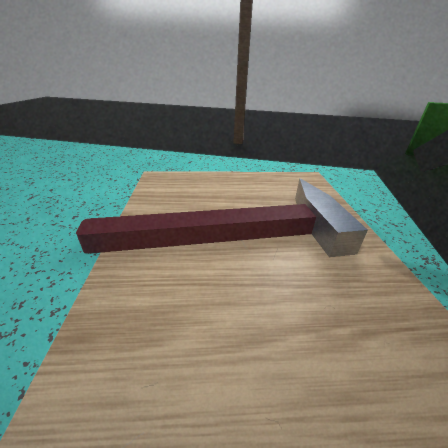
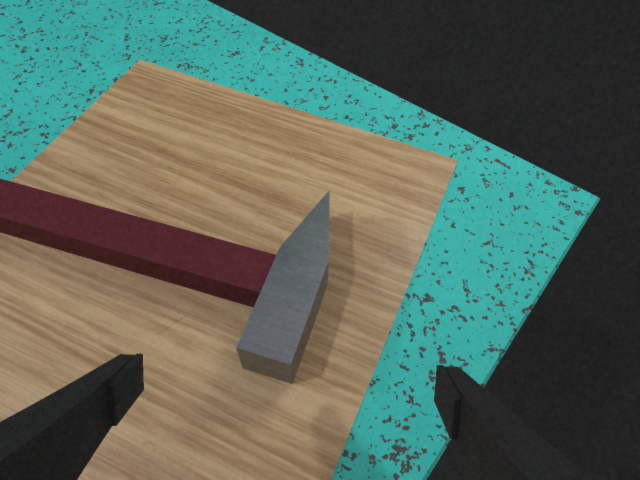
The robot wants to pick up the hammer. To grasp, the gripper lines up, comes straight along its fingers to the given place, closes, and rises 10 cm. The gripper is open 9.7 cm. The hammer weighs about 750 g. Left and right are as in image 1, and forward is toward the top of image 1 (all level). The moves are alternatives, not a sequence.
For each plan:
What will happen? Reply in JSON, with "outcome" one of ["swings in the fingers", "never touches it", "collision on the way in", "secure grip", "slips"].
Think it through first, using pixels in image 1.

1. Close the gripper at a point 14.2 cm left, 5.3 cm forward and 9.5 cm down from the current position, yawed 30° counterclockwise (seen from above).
Open fingertips: [204, 248] and [256, 203]
Their height above the table: 1.9 cm
Way in: clear.
The fingers overlap it by 1.1 cm from their tips.
They meet a corner or a slope.
That's too steep for friction to hold.
Answer: {"outcome": "slips"}

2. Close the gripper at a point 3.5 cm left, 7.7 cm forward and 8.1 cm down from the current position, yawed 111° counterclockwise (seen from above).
Open fingertips: [294, 186] and [382, 219]
Their height above the table: 3.3 cm
Way in: clear.
The fingers overlap it by 0.2 cm from their tips.
They meet a corner or a slope.
That's too steep for friction to hold.
Answer: {"outcome": "slips"}

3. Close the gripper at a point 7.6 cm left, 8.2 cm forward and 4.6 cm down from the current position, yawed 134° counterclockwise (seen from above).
Open fingertips: [254, 160] and [353, 175]
Their height above the table: 6.9 cm
Way in: clear.
Between the pads: nothing. They close 4.8 cm short of it.
Answer: {"outcome": "never touches it"}
